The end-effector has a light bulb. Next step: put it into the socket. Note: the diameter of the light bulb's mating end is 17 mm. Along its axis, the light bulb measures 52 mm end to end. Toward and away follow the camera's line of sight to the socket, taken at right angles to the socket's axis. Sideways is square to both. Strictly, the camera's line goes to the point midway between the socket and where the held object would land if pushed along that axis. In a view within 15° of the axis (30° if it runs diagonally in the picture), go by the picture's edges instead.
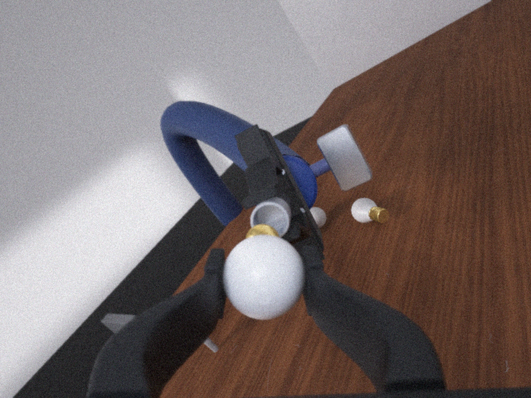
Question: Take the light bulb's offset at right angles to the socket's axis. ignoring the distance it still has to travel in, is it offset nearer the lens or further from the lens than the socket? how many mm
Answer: further from the lens, 5.2 mm
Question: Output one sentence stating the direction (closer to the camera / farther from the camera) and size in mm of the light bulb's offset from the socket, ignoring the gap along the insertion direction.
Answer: The light bulb is 5.2 mm farther from the camera.
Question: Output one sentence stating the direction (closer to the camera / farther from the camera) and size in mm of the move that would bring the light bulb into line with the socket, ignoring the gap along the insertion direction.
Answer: Move it 5.2 mm closer to the camera.
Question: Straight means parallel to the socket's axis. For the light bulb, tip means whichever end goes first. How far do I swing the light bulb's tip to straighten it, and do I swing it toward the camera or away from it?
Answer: 1.5°, away from the camera
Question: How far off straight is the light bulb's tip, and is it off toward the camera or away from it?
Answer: 1.5°, toward the camera
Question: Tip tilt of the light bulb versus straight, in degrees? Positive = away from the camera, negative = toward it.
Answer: -1.5°
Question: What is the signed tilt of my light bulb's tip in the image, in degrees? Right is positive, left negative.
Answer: -9.8°
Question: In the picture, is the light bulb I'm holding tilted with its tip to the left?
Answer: Yes
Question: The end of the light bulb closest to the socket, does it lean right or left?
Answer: It leans left.
